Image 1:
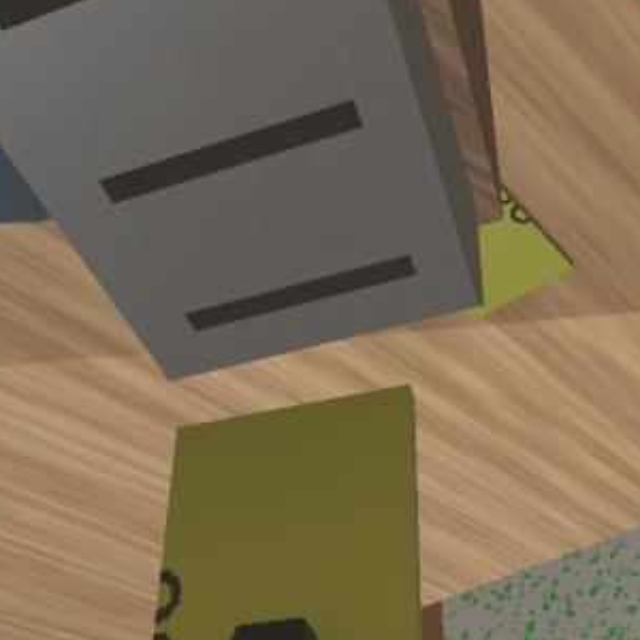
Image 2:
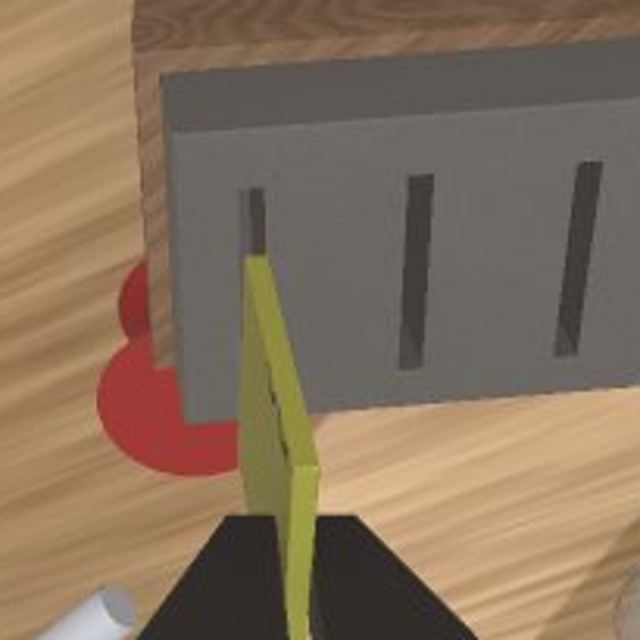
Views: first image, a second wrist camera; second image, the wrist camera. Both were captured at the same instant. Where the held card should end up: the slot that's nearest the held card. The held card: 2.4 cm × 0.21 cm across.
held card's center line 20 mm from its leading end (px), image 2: (278, 488)
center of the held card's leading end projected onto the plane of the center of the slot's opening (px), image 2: (235, 285)
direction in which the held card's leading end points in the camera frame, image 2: [-0.07, -0.57, 0.82]
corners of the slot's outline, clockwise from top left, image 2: (237, 189), (264, 187), (266, 381), (242, 383)
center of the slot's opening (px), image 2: (252, 289)
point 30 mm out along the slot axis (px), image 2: (293, 466)
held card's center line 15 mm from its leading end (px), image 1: (287, 540)

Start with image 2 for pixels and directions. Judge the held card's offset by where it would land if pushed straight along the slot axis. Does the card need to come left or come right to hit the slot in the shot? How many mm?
Right, 1.7 mm

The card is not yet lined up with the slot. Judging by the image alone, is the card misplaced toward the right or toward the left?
Toward the left
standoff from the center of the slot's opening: 13.7 mm
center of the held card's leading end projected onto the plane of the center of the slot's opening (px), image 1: (297, 309)
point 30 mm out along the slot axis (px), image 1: (286, 540)
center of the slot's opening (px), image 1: (297, 294)
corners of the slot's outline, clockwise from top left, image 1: (184, 314), (409, 254), (416, 274), (195, 331)
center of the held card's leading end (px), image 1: (293, 411)
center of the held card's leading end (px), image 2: (250, 358)

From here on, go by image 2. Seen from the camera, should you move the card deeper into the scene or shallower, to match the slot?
Deeper

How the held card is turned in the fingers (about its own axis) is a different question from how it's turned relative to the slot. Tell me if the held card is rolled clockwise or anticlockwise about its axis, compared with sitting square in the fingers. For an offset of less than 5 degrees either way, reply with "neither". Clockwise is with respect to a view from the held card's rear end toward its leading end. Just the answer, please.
neither

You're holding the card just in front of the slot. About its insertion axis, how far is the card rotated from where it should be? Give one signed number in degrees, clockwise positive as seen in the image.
+3°
